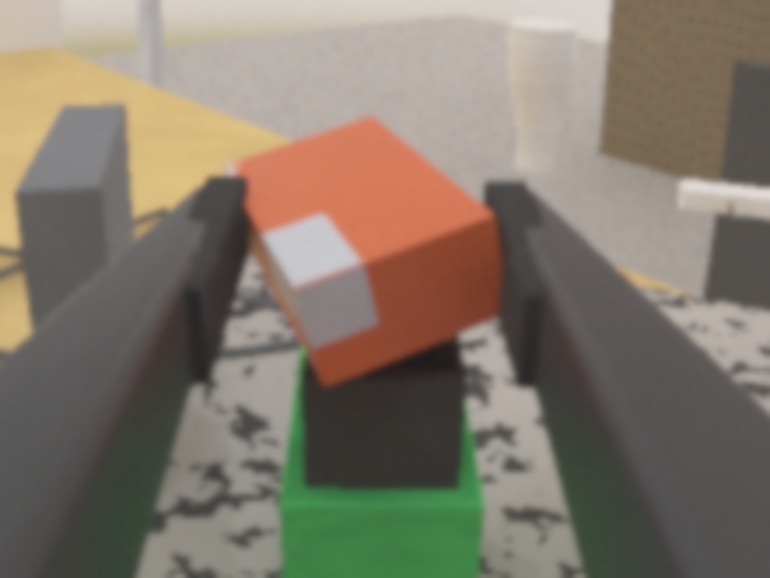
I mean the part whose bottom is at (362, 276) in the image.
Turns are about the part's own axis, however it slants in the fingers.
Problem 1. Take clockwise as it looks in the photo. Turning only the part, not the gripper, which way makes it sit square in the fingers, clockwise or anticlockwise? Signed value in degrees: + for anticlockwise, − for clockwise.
-19.7
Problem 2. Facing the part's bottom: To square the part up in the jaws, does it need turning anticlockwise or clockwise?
Anticlockwise
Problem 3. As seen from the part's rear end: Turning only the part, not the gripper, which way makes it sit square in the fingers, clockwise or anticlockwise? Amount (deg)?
Clockwise, 19.7 degrees
